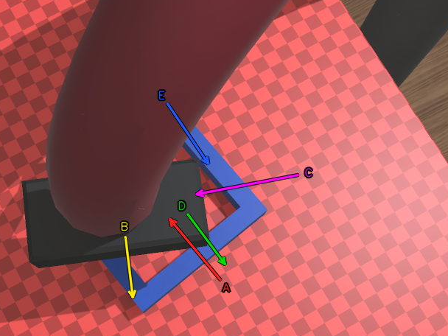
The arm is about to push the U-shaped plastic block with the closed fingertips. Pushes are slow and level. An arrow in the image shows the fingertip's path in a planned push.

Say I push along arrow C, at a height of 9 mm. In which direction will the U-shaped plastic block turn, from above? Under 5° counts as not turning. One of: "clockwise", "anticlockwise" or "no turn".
anticlockwise
